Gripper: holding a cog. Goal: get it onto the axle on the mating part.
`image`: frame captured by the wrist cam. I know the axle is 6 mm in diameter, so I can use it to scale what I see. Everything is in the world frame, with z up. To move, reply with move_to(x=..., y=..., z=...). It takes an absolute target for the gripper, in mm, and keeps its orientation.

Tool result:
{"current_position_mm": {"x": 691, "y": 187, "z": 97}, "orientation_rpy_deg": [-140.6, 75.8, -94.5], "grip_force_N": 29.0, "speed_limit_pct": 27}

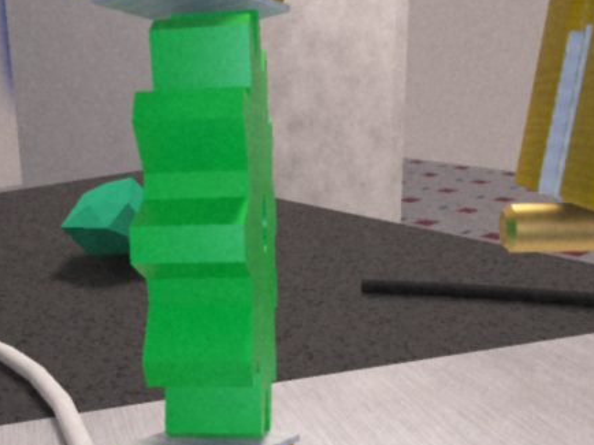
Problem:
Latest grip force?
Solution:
29.0 N
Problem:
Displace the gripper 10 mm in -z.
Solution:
move_to(x=691, y=187, z=87)
